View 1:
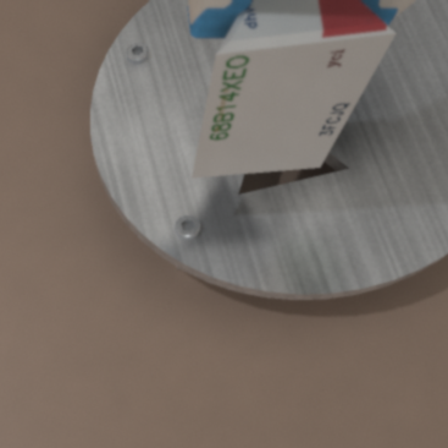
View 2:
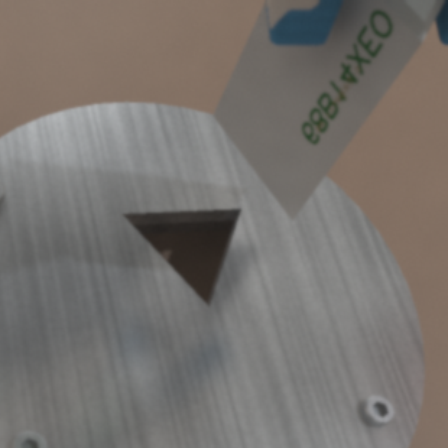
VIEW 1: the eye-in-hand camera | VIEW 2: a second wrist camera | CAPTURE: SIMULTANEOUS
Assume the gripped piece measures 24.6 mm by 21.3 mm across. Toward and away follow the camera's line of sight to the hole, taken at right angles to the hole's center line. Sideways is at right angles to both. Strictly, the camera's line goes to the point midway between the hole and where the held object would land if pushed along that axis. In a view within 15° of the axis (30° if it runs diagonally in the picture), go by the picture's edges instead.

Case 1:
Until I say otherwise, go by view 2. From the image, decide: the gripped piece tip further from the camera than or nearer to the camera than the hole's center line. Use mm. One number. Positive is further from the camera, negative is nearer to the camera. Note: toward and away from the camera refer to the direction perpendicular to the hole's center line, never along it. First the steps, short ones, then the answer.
View 2: tip at (280, 159), hole at (191, 241)
View 1: tip at (250, 145), hole at (283, 155)
Let g be the gap along the axis, d the offset away from view 2's camera, and s the offset to the right in view 2
s ≈ 6.5 mm
In view 2 it looks 19.5 mm out along the axis: 0.65 g + 0.76 d - 0.03 s = 19.5
In view 1 it looks -0.1 mm out along the axis: 0.56 g - 0.83 d + 0.03 s = -0.1
Solving: g = 16.7 mm, d = 11.6 mm
Final answer: 11.6
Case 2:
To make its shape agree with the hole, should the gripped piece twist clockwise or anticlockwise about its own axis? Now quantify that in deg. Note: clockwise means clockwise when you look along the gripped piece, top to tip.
10° anticlockwise
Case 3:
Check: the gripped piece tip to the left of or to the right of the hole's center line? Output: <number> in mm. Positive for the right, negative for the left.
6.5
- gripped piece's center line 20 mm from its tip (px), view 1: (272, 79)
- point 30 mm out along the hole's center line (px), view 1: (324, 64)
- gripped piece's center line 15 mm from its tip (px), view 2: (321, 93)
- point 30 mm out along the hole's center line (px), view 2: (253, 126)
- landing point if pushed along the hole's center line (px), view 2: (243, 217)
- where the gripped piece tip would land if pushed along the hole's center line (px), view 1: (236, 186)
